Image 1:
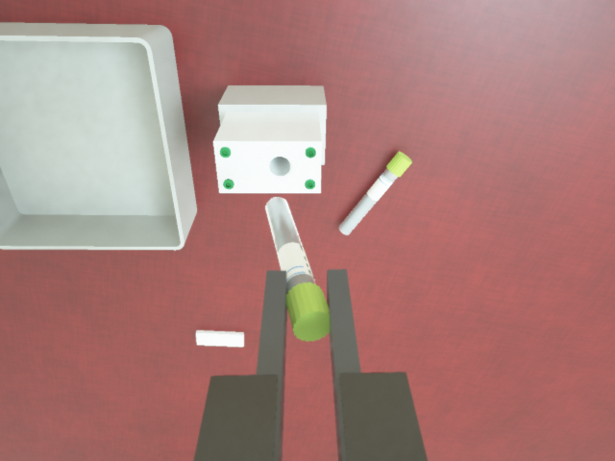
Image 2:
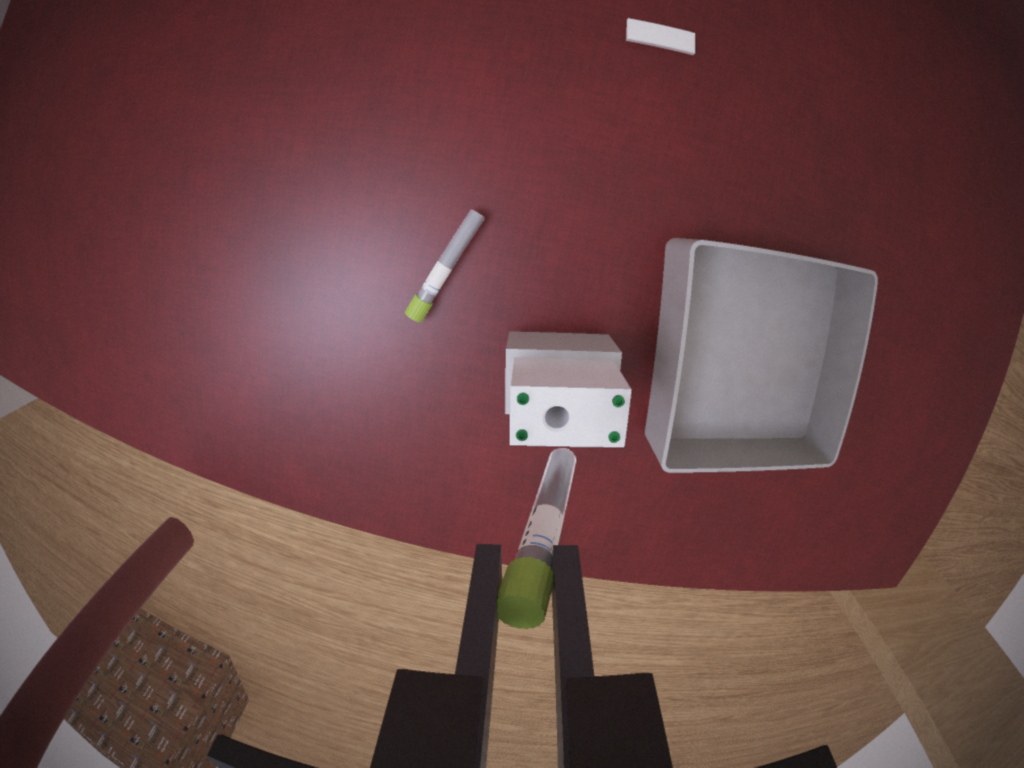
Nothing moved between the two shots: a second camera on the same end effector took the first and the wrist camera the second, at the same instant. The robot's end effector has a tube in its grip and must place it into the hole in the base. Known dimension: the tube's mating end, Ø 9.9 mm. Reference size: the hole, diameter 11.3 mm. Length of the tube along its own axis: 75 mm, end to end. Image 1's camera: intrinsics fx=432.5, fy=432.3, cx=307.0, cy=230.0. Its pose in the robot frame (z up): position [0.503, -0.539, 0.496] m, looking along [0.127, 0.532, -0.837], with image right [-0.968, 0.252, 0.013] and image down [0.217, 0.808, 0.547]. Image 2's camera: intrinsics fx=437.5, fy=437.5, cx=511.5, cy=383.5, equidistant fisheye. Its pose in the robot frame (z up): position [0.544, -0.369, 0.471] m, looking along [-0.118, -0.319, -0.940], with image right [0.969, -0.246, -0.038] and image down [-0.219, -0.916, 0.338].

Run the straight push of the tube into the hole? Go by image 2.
Not yet. Tilt the tube's tail end 11° to the right, pivoting on its tip. Move the tube 1 mm away from the viewer. Then guide it straight in.
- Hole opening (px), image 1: [279, 167]
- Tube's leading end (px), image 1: [276, 205]
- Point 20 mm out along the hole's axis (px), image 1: [278, 185]
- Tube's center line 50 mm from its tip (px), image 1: [297, 275]
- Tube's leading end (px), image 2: [562, 458]
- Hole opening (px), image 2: [557, 418]
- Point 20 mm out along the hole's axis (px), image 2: [560, 438]
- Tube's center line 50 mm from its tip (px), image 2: [538, 545]
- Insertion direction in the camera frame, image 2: [0.04, -0.34, 0.94]
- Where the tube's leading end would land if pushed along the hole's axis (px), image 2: [557, 416]
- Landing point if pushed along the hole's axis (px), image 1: [280, 168]
